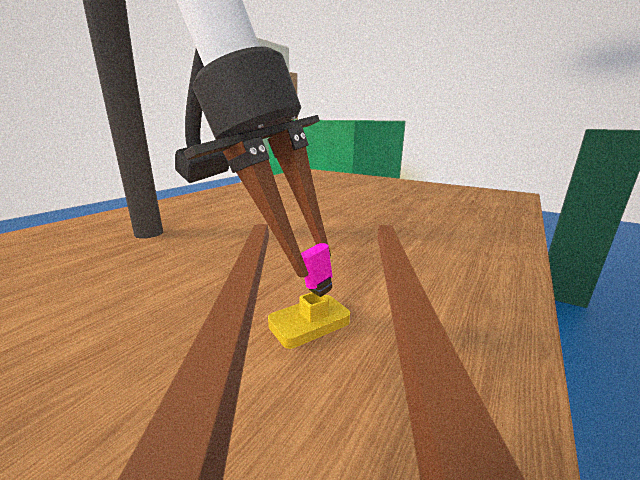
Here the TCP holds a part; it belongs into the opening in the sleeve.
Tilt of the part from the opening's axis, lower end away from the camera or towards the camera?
Away

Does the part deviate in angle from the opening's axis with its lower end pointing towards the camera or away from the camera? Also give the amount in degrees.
Away, 5°

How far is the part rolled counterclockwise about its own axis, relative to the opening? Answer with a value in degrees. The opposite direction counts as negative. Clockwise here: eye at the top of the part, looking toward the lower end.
+8

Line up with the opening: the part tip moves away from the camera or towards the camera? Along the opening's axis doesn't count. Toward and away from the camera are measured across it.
Away

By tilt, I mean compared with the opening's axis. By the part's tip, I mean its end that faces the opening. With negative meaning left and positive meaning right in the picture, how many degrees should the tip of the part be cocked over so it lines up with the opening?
-8°

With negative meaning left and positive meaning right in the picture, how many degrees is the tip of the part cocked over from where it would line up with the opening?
8°

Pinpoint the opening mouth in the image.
(314, 298)

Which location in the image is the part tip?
(321, 291)

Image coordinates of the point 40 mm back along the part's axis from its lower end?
(314, 252)

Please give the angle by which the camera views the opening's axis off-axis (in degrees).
58°

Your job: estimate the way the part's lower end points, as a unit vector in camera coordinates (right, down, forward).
[0.14, 0.89, 0.44]

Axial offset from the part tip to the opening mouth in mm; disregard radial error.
12.4 mm

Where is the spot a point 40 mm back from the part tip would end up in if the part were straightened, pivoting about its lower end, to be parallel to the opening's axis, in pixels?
(321, 250)

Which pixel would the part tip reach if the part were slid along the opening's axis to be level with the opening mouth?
(321, 302)

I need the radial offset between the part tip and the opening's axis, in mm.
10.4 mm
